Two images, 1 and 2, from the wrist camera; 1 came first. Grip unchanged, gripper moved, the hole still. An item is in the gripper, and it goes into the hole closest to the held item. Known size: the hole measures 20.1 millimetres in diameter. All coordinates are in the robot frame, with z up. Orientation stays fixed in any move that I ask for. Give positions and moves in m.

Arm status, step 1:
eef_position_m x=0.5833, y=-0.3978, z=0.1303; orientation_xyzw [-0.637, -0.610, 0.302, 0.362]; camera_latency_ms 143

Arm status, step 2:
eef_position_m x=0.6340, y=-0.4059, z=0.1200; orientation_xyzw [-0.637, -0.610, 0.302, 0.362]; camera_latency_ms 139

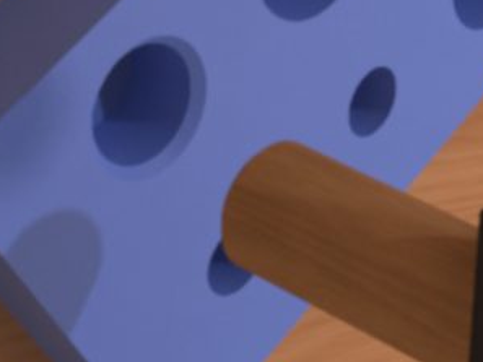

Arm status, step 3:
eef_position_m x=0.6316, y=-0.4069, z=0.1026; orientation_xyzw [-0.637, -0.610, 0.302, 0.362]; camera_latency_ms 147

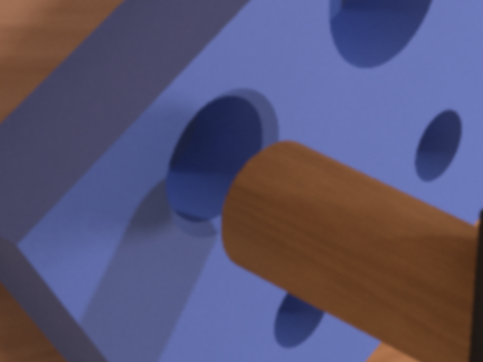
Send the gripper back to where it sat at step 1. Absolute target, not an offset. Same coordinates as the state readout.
x=0.5833, y=-0.3978, z=0.1303
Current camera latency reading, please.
147 ms
